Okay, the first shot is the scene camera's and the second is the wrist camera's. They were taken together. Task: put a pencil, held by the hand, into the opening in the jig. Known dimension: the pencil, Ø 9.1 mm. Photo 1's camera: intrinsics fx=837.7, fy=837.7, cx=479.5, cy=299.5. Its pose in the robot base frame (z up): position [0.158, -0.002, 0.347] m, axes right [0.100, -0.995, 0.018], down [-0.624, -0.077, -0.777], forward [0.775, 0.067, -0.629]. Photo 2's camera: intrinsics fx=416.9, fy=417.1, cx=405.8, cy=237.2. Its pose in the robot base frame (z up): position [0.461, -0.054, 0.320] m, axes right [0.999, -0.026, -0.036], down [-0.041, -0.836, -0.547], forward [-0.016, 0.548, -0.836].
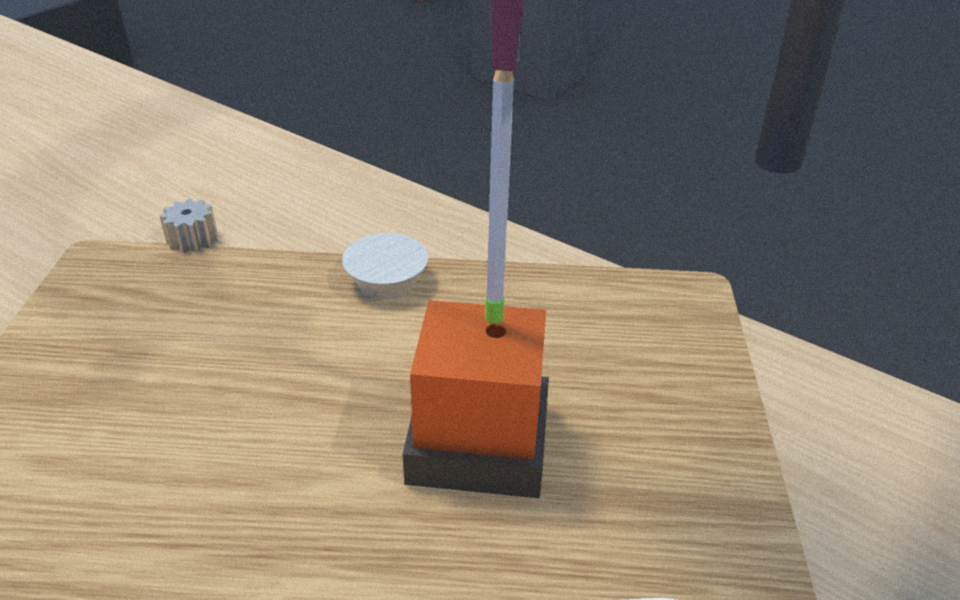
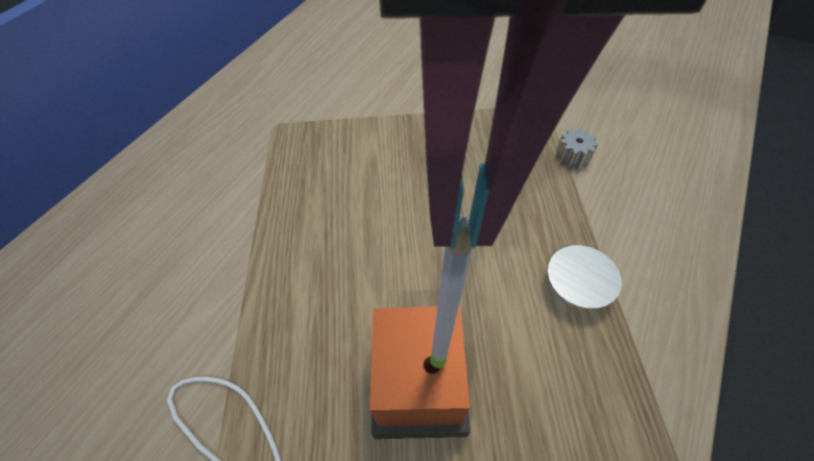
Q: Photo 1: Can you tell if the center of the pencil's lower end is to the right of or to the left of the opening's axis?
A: left
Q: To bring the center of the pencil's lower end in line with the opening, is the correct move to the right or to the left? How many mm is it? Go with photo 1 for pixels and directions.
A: 1 mm right
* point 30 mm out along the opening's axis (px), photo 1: (497, 282)
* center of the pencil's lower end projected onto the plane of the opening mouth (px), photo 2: (438, 362)
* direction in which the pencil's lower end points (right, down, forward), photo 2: [0.01, 0.55, 0.84]
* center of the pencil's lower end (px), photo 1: (494, 319)
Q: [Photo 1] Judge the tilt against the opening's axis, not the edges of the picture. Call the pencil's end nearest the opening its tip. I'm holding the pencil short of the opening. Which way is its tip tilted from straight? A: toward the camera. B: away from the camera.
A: A
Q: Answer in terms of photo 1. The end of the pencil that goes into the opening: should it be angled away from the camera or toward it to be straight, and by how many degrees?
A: Away from the camera, 1.5°
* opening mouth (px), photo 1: (495, 330)
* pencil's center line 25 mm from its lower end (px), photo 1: (495, 278)
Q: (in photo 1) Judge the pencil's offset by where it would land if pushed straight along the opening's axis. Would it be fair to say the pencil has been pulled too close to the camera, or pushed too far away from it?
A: pushed
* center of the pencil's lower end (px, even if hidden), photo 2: (438, 360)
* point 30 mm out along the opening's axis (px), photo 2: (433, 348)
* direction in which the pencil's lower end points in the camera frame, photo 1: [-0.02, 0.79, 0.61]
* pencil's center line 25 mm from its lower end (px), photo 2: (440, 345)
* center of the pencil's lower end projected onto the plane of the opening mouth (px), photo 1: (493, 325)
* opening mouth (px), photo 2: (432, 365)
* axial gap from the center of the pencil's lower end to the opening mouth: 4 mm
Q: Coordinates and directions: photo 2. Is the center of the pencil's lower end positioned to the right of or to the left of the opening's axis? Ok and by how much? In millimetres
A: 3 mm right
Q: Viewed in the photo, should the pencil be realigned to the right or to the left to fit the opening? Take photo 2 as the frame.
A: Left
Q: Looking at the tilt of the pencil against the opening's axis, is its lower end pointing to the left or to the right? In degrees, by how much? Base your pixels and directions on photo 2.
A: 1.5° left
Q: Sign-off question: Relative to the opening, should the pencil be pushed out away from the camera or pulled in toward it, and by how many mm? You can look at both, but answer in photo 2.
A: In toward the camera, 2 mm
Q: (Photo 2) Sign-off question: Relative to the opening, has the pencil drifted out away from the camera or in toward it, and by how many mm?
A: Out away from the camera, 2 mm
